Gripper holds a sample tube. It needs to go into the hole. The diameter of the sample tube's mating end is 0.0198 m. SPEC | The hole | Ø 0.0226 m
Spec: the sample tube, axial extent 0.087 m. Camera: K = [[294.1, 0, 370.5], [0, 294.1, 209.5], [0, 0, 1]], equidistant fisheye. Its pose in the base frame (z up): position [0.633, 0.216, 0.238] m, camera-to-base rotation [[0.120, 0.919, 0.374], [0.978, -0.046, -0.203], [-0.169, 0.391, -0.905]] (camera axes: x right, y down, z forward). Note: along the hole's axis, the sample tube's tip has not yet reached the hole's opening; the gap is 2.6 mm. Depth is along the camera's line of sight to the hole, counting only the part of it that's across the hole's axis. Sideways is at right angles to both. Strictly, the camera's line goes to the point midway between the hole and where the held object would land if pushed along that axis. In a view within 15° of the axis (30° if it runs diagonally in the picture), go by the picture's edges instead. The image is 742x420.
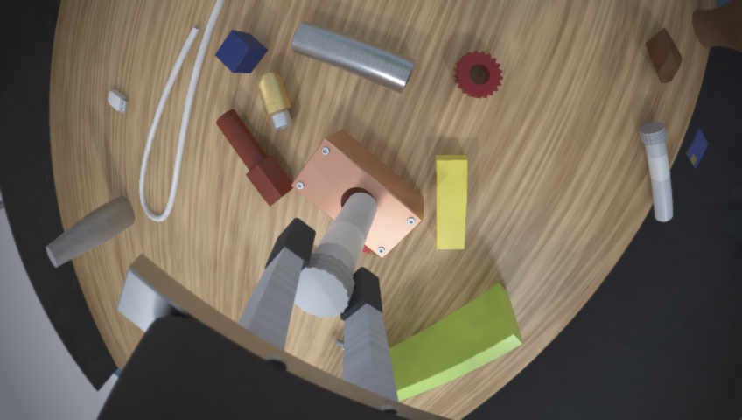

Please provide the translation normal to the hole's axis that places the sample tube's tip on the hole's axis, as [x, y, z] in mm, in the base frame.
[-1.1, -3.1, 0.0]

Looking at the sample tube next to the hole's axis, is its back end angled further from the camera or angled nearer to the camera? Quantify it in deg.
0.0°

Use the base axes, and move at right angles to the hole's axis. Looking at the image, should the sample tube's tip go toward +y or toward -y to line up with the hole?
-y

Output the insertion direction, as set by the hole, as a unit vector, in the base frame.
[0.00, 0.00, -1.00]

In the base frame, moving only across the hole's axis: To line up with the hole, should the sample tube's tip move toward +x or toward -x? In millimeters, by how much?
1.1 mm -x
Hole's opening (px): [357, 203]
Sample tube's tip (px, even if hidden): [361, 206]
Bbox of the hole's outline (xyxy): [340, 187, 375, 219]
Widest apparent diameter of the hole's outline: 35 px
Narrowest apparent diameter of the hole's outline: 32 px
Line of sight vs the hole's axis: 25.3°
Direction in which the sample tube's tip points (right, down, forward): [0.17, -0.39, 0.91]
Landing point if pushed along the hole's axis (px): [362, 205]
